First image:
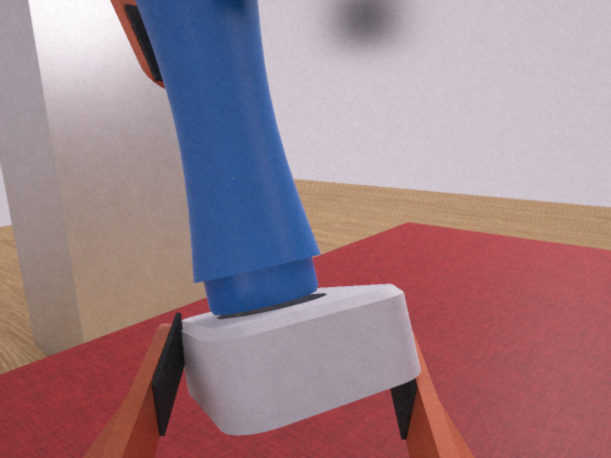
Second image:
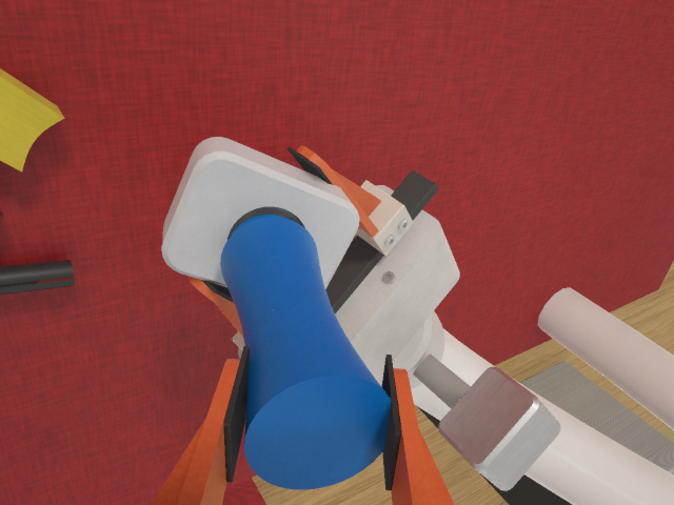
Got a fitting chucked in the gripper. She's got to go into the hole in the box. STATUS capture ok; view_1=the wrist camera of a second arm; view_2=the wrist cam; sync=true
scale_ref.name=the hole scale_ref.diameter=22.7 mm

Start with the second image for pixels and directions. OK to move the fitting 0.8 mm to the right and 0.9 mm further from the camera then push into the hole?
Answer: No. That move goes the wrong way. Move the fitting 0.8 mm to the right and 0.9 mm nearer to the camera. Then guide it straight in.
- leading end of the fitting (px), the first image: (265, 301)
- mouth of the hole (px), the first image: (272, 305)
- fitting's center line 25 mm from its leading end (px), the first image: (239, 181)
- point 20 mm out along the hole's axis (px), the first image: (252, 209)
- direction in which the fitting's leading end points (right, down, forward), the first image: [0.22, 0.97, -0.03]
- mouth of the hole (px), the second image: (268, 244)
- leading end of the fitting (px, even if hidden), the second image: (266, 249)
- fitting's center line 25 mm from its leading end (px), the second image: (281, 297)
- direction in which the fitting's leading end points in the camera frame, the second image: [-0.25, -0.47, 0.85]
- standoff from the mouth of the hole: 1.0 mm
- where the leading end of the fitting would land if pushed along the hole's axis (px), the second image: (266, 248)
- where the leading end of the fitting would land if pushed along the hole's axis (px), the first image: (266, 306)
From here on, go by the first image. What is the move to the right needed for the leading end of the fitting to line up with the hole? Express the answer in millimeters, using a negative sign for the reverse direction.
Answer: +1.2
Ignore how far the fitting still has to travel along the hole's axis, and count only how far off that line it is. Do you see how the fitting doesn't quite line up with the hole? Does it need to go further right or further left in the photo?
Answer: It needs to go further right.
